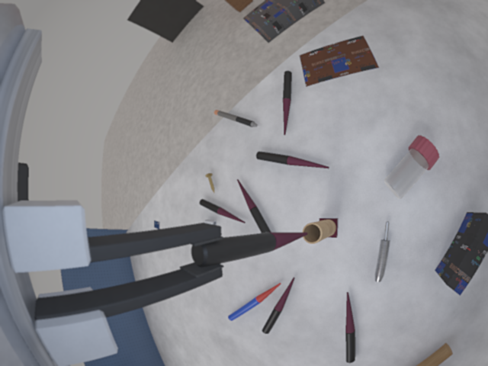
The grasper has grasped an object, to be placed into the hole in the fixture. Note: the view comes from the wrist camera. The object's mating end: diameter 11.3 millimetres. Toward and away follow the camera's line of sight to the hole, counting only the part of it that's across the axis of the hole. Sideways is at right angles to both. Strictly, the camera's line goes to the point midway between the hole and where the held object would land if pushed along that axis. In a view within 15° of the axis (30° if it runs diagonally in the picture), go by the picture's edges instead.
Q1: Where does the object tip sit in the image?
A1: (306, 233)
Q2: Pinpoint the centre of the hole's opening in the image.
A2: (311, 233)
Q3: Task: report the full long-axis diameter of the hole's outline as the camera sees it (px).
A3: 18
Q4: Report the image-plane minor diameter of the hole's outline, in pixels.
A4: 17
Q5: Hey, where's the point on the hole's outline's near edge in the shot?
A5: (320, 230)
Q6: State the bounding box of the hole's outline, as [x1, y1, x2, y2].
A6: [303, 224, 320, 242]
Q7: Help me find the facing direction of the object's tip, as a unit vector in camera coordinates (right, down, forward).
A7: [0.69, 0.12, 0.72]
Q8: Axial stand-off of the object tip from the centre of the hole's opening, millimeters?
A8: 8.4 mm
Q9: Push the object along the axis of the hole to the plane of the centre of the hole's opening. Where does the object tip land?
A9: (310, 232)
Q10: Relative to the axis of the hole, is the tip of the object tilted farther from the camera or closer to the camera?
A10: Closer
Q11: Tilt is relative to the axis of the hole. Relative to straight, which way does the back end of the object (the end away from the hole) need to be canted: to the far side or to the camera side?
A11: Camera side
